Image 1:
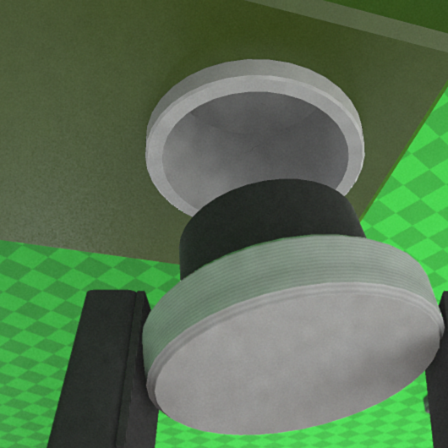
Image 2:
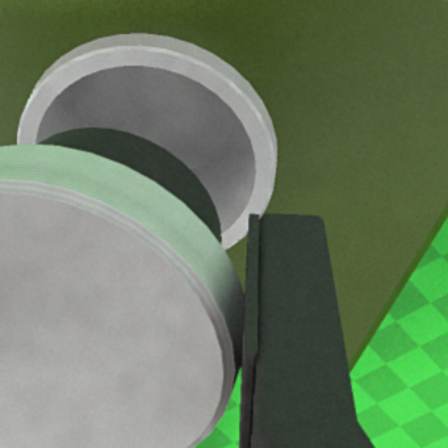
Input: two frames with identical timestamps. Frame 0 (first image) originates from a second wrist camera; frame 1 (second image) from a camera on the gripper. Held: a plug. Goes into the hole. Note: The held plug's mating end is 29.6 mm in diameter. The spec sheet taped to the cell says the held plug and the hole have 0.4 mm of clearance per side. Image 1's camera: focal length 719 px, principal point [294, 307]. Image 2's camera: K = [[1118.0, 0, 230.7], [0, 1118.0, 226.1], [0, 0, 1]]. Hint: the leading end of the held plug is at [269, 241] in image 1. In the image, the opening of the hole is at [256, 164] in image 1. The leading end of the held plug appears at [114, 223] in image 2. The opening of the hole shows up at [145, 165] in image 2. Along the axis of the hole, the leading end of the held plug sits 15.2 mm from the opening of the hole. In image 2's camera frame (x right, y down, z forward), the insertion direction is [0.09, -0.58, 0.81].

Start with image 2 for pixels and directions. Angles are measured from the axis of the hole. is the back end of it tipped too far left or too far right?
left
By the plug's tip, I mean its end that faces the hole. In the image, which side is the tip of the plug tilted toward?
Right
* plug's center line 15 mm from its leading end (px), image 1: [288, 323]
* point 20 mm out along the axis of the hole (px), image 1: [261, 263]
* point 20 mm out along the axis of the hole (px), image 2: [119, 253]
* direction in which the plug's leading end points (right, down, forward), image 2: [0.23, -0.57, 0.79]
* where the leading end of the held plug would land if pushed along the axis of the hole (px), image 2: [134, 158]
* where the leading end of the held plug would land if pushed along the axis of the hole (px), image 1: [265, 167]
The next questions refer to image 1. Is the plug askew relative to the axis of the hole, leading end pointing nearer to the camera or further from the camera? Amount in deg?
0 degrees
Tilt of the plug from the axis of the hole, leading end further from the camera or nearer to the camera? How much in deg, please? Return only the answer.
0 degrees
